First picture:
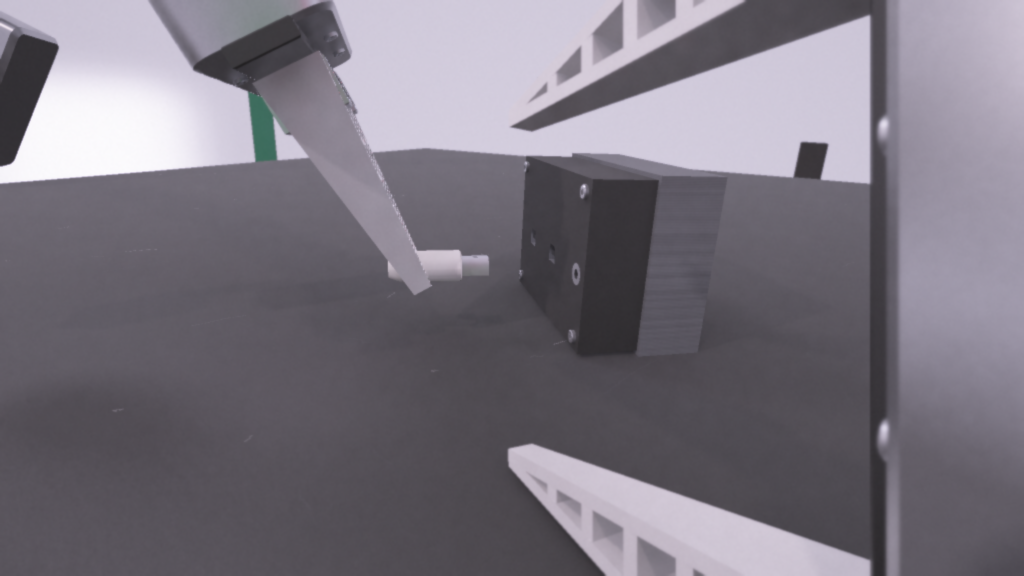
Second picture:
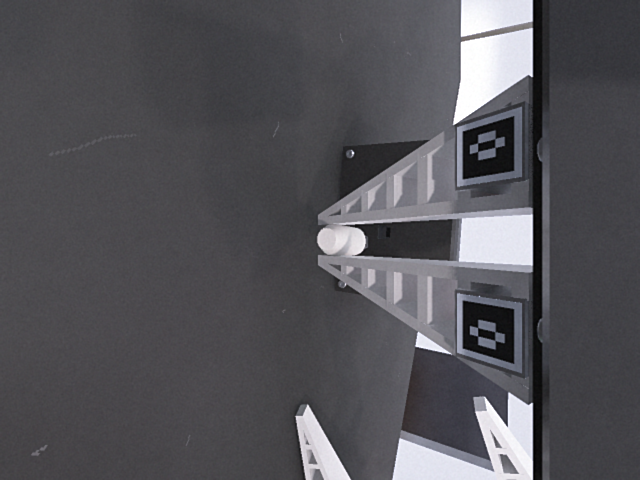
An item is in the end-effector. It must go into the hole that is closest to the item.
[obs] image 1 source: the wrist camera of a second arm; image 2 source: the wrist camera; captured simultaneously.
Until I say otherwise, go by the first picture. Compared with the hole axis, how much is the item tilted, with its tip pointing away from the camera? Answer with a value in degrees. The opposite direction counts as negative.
-3
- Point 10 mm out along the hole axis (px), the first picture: (531, 253)
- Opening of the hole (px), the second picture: (384, 232)
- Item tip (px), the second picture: (361, 242)
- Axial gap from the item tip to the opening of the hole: 31 mm
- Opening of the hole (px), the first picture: (552, 253)
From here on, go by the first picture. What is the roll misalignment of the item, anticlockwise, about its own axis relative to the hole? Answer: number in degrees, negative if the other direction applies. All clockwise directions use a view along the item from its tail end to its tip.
4
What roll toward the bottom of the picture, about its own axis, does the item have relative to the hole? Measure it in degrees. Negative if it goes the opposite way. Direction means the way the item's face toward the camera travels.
-4
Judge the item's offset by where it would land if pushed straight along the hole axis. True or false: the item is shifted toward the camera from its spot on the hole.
True
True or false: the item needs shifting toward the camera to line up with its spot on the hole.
False
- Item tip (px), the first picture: (488, 264)
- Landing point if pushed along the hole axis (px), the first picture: (555, 263)
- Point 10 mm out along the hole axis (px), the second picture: (379, 232)
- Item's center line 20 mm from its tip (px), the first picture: (441, 266)
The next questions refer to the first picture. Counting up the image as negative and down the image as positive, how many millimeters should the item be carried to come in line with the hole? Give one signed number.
-5 mm
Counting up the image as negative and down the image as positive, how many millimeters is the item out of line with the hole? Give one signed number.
+5 mm
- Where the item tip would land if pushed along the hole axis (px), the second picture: (378, 241)
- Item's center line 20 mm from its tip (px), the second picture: (347, 240)
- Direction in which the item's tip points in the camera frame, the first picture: [0.98, -0.03, 0.19]
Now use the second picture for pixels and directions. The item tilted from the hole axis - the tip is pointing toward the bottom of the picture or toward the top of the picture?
Down
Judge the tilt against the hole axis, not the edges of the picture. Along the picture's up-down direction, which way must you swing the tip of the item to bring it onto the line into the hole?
Upward
